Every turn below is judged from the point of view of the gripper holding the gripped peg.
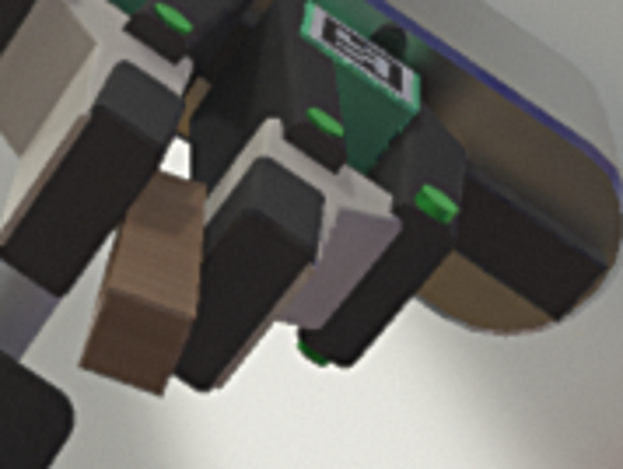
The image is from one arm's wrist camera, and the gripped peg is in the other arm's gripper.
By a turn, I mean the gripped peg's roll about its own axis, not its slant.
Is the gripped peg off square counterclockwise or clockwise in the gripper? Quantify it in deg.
clockwise, 14°
